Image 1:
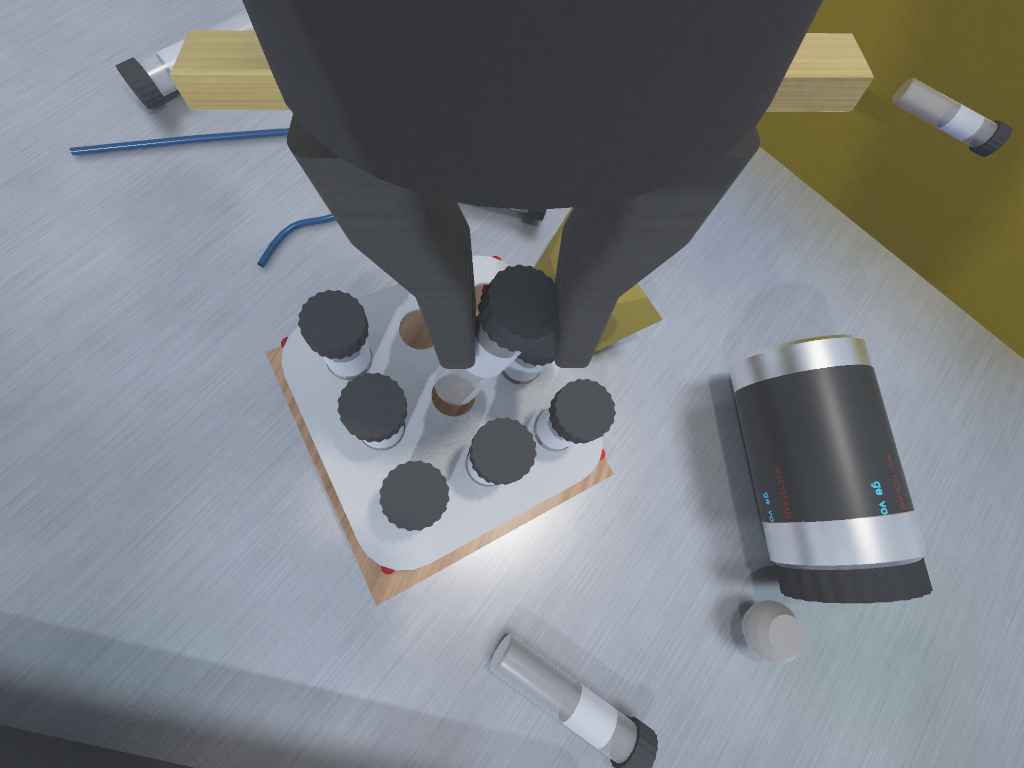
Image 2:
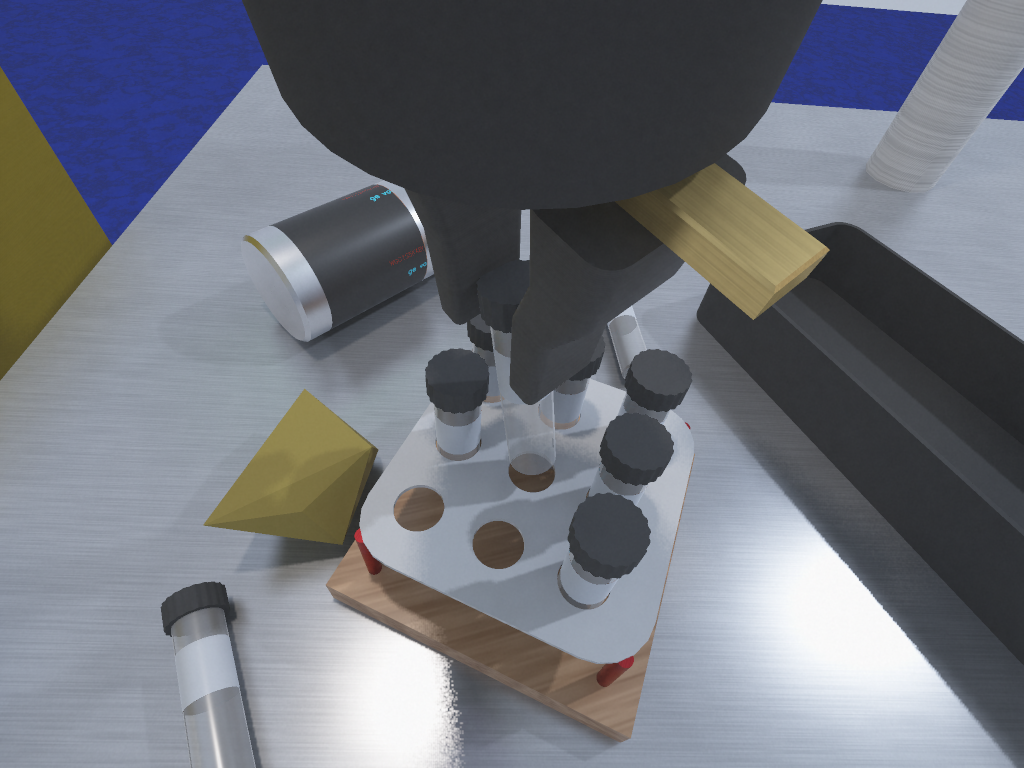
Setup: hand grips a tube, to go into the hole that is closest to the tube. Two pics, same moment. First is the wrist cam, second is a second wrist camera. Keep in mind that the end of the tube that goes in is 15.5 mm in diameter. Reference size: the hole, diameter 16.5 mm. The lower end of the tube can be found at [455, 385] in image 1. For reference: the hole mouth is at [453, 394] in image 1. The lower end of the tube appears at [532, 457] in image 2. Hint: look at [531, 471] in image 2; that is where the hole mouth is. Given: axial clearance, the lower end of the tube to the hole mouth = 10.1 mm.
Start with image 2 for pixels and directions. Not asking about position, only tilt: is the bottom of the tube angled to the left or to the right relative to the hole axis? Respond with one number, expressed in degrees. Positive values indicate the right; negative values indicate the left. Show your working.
Bottom at [532, 457]
50 mm back along its center line: [521, 342]
If it were straight, that would be at [551, 356]
The difference has a component of 32.5 px to the left
At about 3.81 px/mm, that's 32.5 / 3.81 = 8.5 mm
Its tail end leans asin(8.5 / 50) = 10° that way, so its bottom points to the right
Answer: +10
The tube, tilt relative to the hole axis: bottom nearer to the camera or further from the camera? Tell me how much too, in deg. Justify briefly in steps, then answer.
Bottom at [532, 457]
50 mm back along its center line: [521, 342]
If it were straight, that would be at [551, 356]
The difference has a component of 10.7 px further from the camera
At about 2.76 px/mm, that's 10.7 / 2.76 = 3.9 mm
Its tail end leans asin(3.9 / 50) = 4° that way, so its bottom points nearer to the camera
Answer: 4° nearer
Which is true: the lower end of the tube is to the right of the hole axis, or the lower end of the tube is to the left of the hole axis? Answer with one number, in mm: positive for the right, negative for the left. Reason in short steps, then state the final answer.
Bottom at [532, 457], hole at [531, 471]
Gap along the axis ≈ 10.1 mm
Pushed straight in, it lands at [529, 472]
Its miss has a component of 1.8 px to the left
Scale that way ≈ 2.87 px/mm
Offset = 1.8 / 2.87 = 0.6 mm
Answer: -0.6
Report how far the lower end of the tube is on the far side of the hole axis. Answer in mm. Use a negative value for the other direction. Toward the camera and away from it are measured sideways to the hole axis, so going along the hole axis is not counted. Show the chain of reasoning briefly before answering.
Image 2: bottom at [532, 457], hole at [531, 471]
Image 1: bottom at [455, 385], hole at [453, 394]
Let g be the gap along the axis, d the offset away from image 2's camera, and s the offset to the right in image 2
s ≈ -0.6 mm
In image 2 it looks 4.4 mm out along the axis: 0.51 g + 0.86 d = 4.4
In image 1 it looks 3.4 mm out along the axis: 0.24 g - 0.59 d - 0.77 s = 3.4
Solving: g = 10.1 mm, d = -0.9 mm
Answer: -0.9
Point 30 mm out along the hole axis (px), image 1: [459, 372]
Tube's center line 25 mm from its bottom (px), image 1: [475, 362]
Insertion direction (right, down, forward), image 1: [-0.17, 0.25, 0.95]
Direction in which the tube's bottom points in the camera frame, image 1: [-0.34, 0.29, 0.89]
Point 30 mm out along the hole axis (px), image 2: [541, 421]
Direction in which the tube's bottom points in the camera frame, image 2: [0.09, 0.72, 0.69]
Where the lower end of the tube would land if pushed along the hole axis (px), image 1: [453, 391]
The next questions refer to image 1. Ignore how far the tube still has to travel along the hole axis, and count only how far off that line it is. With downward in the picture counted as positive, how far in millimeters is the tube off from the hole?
-1.1 mm
